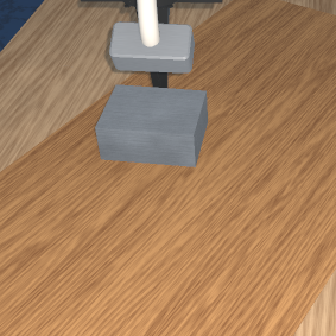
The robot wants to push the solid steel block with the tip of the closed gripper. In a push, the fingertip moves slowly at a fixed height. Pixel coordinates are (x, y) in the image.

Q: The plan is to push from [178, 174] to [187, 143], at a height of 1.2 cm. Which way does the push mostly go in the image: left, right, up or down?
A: up

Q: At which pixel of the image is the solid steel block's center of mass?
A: [154, 124]

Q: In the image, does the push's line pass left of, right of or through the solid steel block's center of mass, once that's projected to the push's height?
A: Right of it

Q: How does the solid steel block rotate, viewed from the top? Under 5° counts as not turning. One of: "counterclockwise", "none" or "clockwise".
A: counterclockwise
